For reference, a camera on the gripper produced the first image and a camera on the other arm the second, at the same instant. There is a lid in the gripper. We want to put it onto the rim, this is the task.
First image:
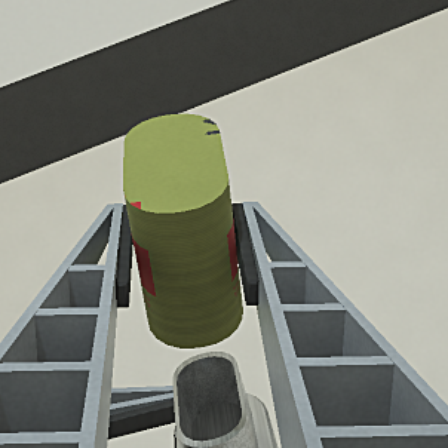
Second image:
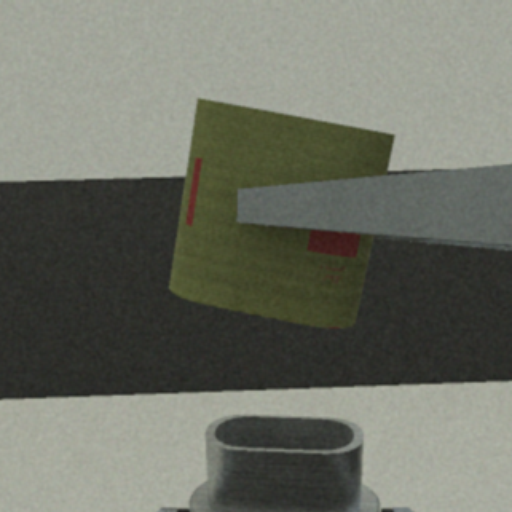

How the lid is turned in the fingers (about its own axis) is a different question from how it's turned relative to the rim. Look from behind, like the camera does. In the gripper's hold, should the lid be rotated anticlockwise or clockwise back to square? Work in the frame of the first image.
It should be rotated clockwise by 2 degrees.
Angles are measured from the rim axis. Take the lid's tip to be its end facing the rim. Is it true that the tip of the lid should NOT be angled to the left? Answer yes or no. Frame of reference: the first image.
yes
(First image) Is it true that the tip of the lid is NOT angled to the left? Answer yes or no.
no
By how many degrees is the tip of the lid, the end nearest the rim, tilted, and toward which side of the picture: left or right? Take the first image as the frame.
6° to the left
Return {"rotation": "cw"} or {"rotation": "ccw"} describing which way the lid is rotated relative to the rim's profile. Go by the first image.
{"rotation": "cw"}
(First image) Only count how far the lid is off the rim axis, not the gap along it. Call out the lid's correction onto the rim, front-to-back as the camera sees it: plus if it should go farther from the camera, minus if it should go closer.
-3.6 mm
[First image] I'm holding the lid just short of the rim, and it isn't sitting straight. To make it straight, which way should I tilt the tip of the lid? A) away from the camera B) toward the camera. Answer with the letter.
B
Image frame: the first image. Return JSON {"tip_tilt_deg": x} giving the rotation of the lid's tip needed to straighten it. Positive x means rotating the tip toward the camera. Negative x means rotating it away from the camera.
{"tip_tilt_deg": 11}
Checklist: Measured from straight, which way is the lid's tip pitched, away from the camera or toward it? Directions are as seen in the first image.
The tip is pitched 11° away from the camera.
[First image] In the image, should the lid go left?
Yes
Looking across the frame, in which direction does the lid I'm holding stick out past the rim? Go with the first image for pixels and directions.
To the right.
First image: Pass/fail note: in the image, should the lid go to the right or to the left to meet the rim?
To the left
